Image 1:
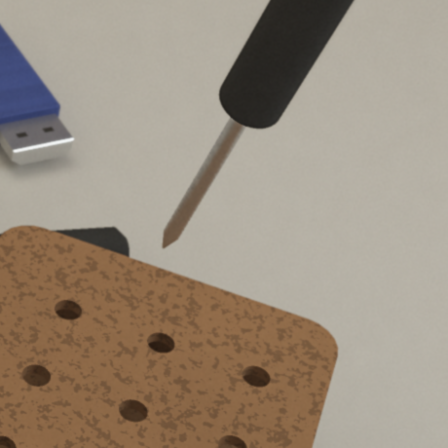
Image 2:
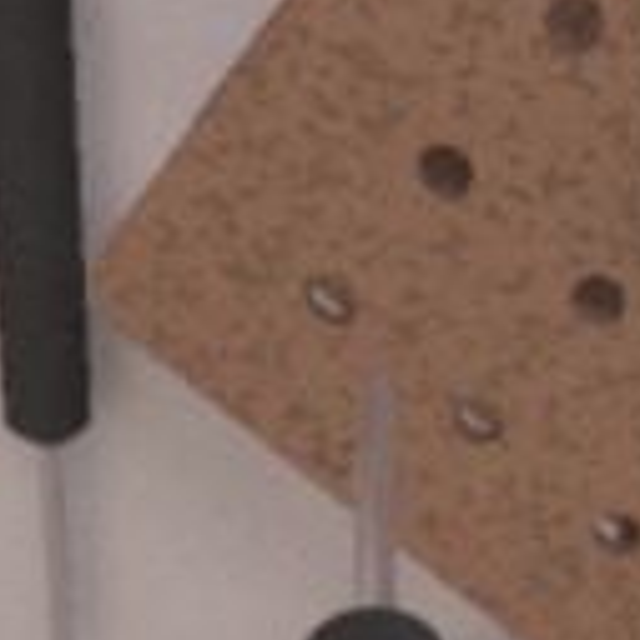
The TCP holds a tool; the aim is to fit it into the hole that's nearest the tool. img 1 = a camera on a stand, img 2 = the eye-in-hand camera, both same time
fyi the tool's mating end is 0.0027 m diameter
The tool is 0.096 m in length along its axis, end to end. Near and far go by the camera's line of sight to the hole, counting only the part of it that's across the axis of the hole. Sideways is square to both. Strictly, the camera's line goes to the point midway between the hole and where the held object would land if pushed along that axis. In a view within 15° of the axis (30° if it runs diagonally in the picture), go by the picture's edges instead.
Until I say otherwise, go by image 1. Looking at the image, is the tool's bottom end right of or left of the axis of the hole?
Left
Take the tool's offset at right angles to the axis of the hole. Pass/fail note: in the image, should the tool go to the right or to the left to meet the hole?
To the right
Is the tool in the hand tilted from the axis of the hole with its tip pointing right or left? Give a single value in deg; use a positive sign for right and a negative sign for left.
-10.3
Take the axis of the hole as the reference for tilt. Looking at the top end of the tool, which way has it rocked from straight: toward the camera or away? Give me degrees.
Toward the camera, 11.2°
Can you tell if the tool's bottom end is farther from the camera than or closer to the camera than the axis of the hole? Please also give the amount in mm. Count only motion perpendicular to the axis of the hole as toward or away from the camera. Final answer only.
2.5 mm closer
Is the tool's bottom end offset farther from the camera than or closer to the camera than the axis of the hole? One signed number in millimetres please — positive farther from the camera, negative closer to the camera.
-2.5
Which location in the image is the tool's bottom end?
(163, 247)
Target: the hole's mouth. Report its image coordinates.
(161, 342)
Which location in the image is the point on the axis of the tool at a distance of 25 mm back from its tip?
(219, 154)
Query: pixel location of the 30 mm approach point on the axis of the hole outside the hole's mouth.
(197, 206)
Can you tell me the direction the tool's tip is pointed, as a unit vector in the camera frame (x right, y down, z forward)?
[-0.24, 0.61, 0.75]
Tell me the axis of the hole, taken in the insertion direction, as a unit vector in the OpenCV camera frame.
[-0.12, 0.79, 0.60]
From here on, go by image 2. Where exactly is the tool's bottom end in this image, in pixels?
(376, 366)
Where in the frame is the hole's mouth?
(444, 171)
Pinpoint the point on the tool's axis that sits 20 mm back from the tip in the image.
(375, 512)
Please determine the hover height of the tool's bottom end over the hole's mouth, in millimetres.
22.4
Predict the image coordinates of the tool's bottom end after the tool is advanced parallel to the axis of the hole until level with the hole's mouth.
(449, 221)
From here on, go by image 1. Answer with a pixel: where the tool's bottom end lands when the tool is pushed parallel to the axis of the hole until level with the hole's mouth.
(137, 347)
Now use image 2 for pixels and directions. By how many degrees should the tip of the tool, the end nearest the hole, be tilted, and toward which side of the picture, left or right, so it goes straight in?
12.2° to the right
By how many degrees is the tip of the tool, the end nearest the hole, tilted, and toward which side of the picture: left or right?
12.2° to the left
